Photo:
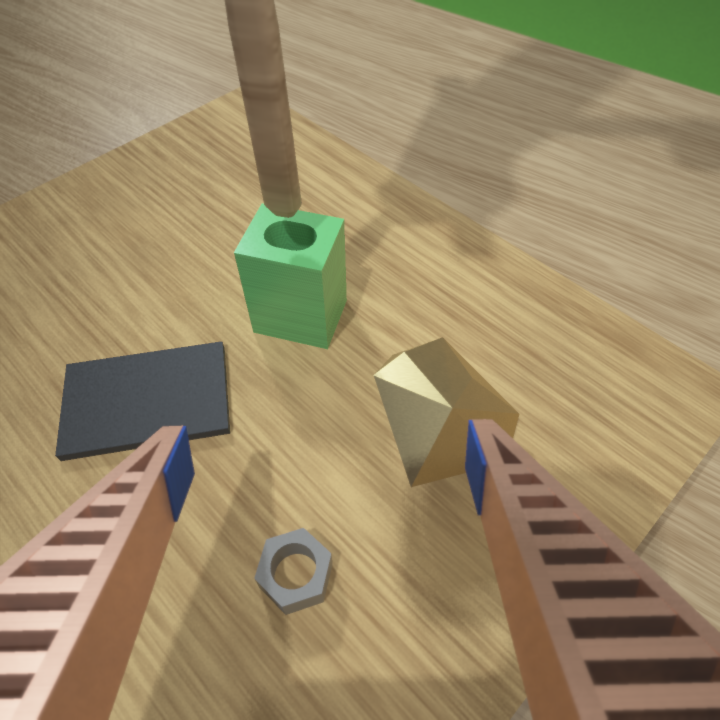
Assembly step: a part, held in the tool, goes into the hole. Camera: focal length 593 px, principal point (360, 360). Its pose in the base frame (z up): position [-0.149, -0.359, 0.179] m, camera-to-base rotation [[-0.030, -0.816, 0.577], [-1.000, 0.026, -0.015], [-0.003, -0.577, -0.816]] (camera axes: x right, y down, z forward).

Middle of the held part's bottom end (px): (284, 212)
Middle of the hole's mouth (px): (290, 235)
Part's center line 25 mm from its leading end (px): (273, 145)
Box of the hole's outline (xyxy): [264, 220, 316, 250]
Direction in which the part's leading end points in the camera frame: [0.02, 0.54, 0.84]
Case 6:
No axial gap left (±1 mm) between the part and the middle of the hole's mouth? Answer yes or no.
No
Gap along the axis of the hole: 10 mm
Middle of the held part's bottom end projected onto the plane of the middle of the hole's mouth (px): (287, 236)
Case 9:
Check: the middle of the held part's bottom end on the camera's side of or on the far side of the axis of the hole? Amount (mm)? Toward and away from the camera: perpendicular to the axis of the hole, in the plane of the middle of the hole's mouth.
0 mm
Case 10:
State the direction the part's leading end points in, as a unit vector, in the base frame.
[0.05, -0.02, -1.00]
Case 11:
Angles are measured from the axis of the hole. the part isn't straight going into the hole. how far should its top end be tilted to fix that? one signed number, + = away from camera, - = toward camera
+3°
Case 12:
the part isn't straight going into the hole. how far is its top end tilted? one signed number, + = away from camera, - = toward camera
-3°
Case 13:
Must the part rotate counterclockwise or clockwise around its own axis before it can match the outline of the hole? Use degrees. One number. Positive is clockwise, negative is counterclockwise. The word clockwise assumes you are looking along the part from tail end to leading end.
2
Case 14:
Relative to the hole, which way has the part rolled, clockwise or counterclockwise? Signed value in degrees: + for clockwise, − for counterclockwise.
-2
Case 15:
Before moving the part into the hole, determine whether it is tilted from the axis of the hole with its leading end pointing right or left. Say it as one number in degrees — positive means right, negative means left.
1
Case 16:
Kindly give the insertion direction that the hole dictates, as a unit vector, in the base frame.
[0.00, 0.00, -1.00]
